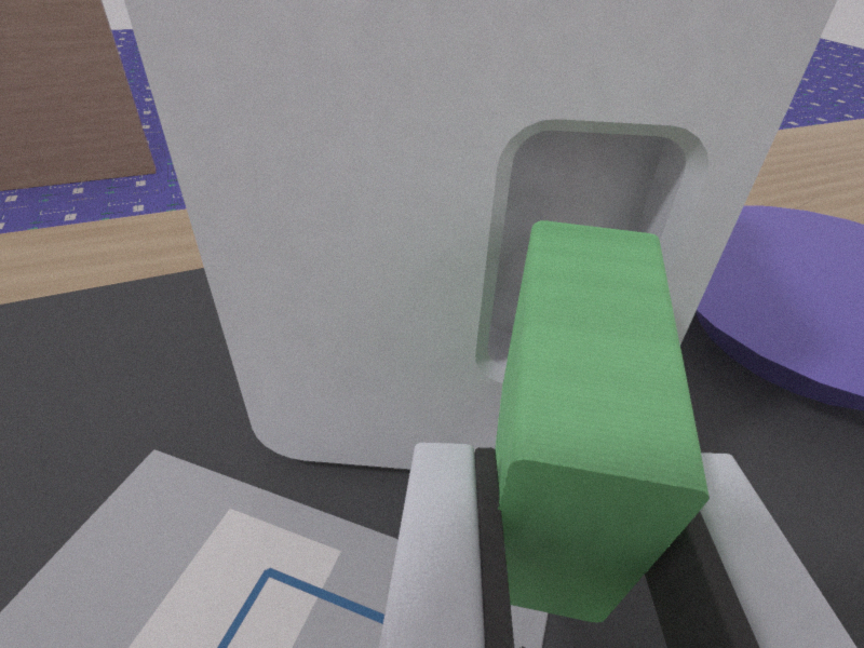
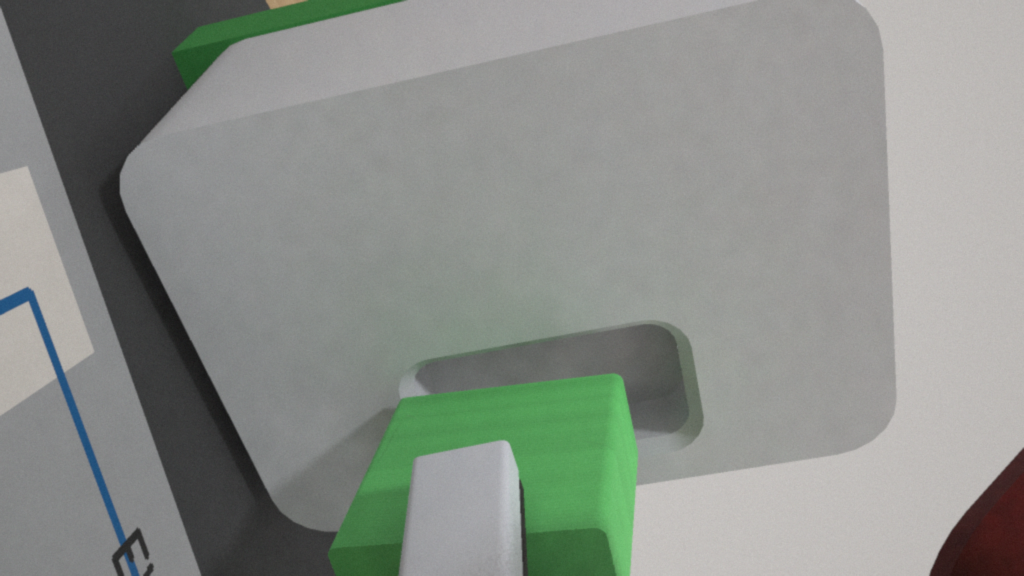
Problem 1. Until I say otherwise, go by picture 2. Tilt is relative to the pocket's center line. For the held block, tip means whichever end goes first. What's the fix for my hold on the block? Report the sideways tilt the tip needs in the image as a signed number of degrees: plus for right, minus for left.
-7°
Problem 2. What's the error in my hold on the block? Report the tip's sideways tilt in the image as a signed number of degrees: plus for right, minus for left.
7°
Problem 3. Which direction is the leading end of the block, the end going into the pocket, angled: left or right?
right
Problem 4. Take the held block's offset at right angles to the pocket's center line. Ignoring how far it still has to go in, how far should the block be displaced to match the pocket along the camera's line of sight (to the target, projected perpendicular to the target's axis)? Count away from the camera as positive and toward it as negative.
-1 mm
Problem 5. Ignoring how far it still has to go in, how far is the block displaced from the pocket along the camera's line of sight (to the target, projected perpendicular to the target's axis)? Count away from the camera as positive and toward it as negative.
+1 mm
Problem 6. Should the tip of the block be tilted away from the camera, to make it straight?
No
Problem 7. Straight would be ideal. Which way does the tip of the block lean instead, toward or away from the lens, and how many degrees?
Away from the lens, 5°
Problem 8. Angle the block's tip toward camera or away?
toward
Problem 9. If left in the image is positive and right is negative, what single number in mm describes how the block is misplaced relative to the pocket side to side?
+5 mm
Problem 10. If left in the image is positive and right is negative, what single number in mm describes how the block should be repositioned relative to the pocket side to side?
-5 mm
